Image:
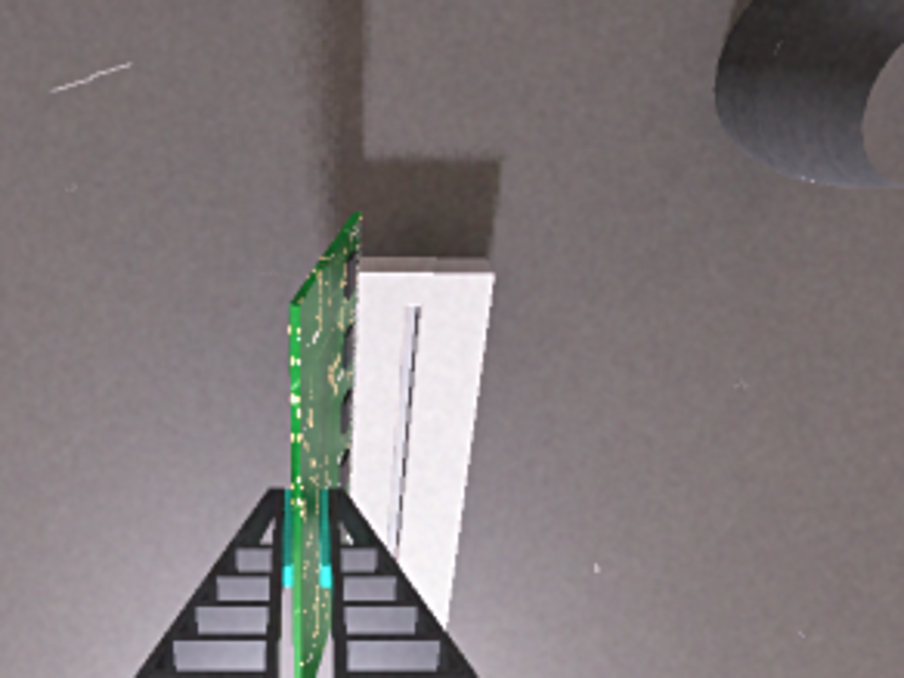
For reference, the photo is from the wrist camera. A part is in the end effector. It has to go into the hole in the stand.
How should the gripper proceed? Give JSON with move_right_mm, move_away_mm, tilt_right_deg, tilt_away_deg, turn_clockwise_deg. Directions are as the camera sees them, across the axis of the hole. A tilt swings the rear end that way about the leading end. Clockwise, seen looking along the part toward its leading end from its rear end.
{"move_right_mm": 8.8, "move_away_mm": 22.2, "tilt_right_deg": 12, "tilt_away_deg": 2, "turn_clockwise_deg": 1}
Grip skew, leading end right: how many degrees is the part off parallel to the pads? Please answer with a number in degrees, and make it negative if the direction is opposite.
12.5
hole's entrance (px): (399, 482)
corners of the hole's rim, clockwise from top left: (407, 310), (419, 310), (392, 617), (382, 617)
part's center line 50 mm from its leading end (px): (301, 538)
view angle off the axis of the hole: 32.0°
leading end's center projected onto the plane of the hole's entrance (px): (350, 405)
